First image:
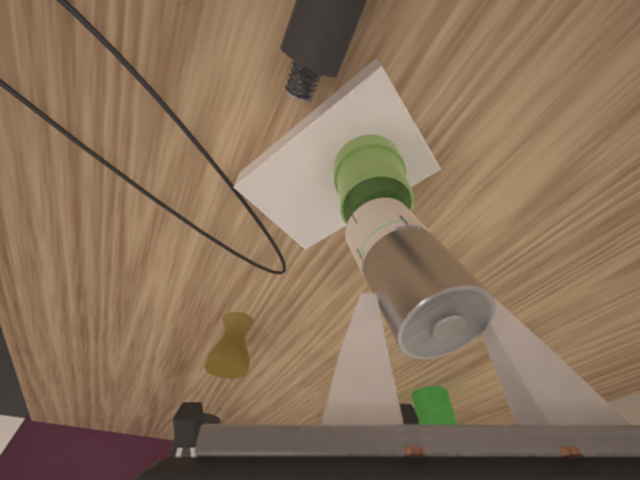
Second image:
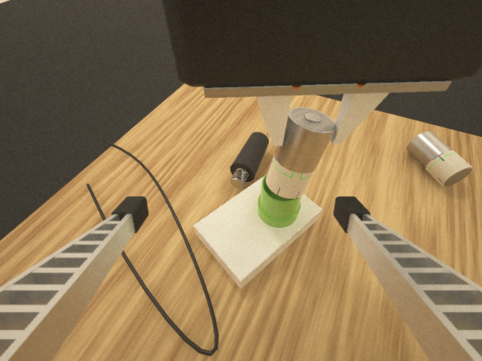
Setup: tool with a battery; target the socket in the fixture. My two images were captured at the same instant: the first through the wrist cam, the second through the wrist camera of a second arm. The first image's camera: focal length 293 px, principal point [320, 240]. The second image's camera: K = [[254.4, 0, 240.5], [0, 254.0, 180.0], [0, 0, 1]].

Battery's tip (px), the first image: [378, 228]
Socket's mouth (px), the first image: [376, 207]
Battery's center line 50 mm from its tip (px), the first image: [429, 301]
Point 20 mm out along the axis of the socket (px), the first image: [383, 233]
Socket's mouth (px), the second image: [282, 184]
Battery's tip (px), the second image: [285, 184]
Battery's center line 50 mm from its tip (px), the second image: [306, 132]
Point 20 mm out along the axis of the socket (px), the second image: [285, 169]
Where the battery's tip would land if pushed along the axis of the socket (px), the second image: [283, 190]
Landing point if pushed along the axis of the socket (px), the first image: [375, 217]
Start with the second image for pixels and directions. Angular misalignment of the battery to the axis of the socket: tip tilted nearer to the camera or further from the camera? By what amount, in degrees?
Nearer, 11°
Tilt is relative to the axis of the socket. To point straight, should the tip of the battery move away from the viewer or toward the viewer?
away
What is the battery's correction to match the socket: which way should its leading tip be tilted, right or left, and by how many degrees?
Right, 8 degrees
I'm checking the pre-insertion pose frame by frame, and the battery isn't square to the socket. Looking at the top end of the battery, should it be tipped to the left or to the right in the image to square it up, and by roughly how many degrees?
To the left, about 8°
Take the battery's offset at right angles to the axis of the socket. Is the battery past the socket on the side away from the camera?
No
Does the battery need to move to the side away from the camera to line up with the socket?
Yes
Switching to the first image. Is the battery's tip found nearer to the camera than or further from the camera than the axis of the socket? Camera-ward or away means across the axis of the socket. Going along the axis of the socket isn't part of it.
Further
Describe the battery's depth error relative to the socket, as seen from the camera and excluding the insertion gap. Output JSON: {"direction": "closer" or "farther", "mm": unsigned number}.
{"direction": "farther", "mm": 6.2}
